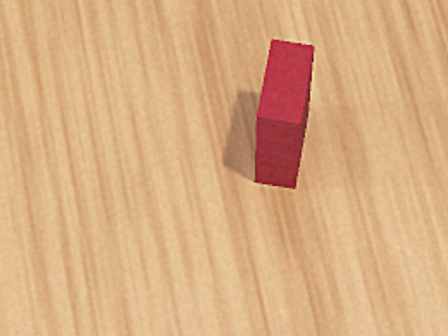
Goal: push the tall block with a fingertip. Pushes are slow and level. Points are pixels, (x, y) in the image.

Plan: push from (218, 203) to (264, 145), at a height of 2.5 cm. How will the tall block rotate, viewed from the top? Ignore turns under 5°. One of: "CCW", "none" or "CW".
none
